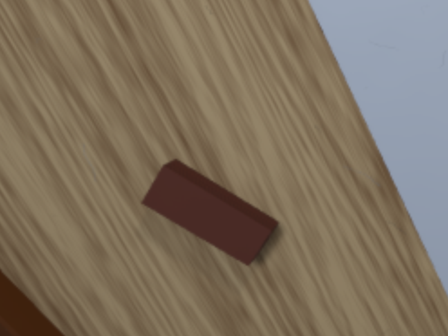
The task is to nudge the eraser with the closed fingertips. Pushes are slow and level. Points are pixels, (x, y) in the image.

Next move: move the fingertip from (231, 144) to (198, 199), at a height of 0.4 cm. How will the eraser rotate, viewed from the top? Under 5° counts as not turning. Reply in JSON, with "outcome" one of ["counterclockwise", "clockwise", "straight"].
{"outcome": "counterclockwise"}
